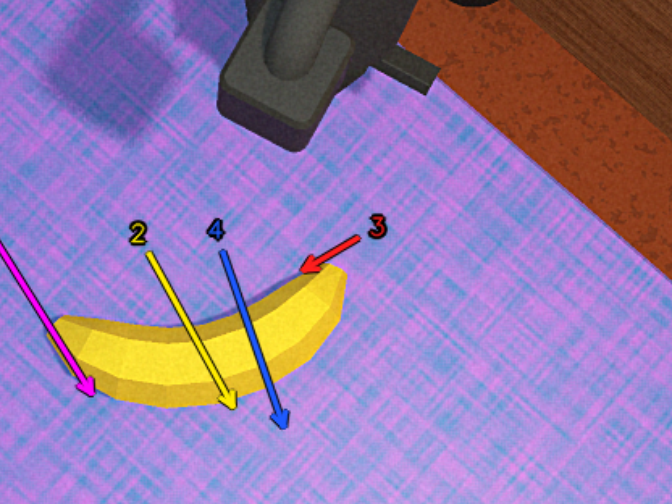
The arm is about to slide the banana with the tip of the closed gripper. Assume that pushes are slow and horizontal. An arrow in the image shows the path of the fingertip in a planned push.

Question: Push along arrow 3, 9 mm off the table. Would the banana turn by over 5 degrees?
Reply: No
